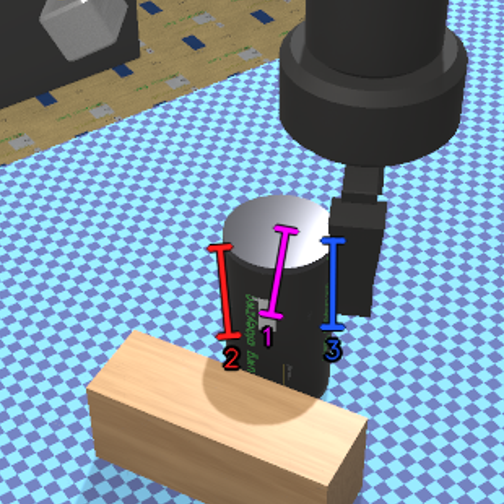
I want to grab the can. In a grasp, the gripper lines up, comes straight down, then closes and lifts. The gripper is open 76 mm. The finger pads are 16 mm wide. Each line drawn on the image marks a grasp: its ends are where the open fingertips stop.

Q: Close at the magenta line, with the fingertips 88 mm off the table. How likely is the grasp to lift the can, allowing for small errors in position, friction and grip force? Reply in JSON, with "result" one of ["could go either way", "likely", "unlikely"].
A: {"result": "likely"}
